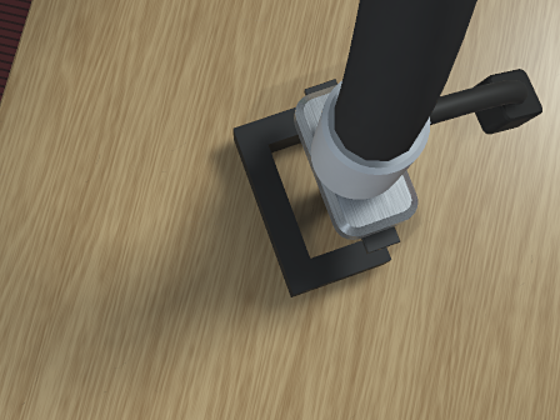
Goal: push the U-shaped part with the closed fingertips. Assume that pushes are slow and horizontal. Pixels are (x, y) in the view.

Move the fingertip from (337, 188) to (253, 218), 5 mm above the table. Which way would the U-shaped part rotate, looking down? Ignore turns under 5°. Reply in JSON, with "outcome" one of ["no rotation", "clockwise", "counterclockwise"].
{"outcome": "no rotation"}
